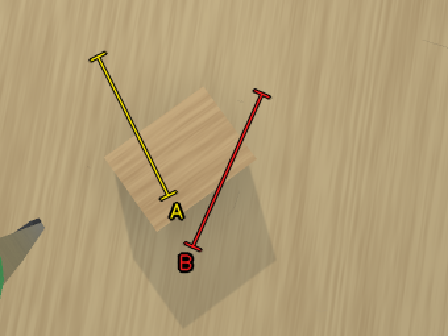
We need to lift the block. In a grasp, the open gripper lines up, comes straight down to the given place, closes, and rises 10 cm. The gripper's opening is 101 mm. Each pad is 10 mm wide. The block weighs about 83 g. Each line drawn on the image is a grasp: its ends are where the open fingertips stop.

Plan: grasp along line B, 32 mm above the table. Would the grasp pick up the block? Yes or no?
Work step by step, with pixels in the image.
Open fingertips: (192, 246) and (262, 93)
Way in: clear.
The fingers overlap it by 3 mm from their tips.
They meet a corner or a slope.
That's too steep for friction to hold.
Answer: No
